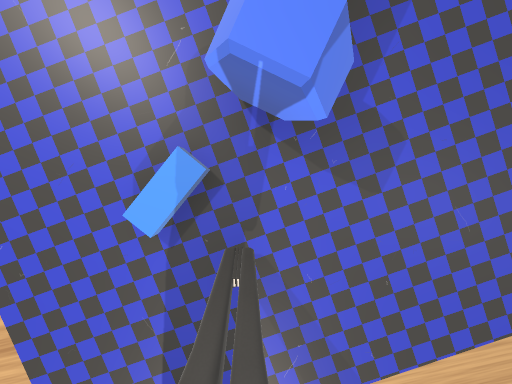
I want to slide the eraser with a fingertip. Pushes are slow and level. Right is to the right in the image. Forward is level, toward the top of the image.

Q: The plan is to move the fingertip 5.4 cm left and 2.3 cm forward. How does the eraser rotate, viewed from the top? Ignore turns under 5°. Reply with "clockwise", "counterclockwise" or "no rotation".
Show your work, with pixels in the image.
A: The push goes from (239, 250) to (145, 212).
In the image, it goes mostly left.
The center of mass is at (167, 191).
The push's line passes below the center of mass.
Pushing left, below the center of mass, turns it clockwise.
Answer: clockwise

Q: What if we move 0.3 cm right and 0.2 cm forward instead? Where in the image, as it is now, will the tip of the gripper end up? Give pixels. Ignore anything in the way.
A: (243, 246)

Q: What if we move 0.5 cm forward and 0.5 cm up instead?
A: (238, 244)

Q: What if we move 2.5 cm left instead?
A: (196, 250)
